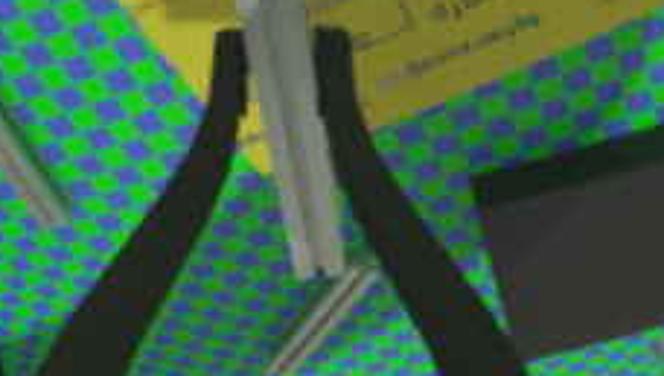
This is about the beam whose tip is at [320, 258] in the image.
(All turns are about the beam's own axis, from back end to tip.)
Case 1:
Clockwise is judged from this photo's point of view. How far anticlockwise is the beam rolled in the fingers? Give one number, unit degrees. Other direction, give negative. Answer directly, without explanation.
0.0
